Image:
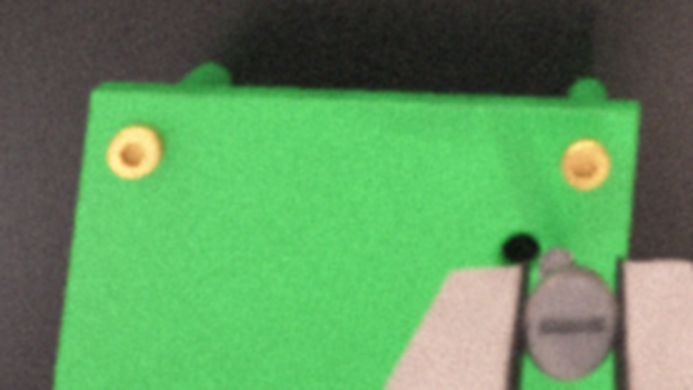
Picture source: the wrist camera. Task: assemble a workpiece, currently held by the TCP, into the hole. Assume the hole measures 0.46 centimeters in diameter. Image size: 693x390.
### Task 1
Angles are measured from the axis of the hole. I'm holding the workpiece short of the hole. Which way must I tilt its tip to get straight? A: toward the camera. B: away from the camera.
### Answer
A
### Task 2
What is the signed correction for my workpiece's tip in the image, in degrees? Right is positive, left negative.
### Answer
2°
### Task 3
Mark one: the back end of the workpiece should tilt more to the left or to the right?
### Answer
left
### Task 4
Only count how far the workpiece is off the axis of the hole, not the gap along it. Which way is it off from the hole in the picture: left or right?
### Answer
Right
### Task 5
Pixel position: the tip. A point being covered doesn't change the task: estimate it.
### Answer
[556, 267]
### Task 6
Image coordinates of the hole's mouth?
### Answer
[519, 258]
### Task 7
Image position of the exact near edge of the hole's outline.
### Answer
[522, 236]
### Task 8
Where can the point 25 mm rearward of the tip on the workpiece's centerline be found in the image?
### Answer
[568, 313]
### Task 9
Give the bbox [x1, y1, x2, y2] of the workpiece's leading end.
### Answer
[538, 246, 574, 288]
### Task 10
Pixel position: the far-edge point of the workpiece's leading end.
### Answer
[554, 288]
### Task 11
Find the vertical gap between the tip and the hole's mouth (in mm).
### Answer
2.5 mm
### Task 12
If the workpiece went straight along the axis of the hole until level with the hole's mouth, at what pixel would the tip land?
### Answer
[557, 254]
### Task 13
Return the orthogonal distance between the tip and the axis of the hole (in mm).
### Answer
4.0 mm
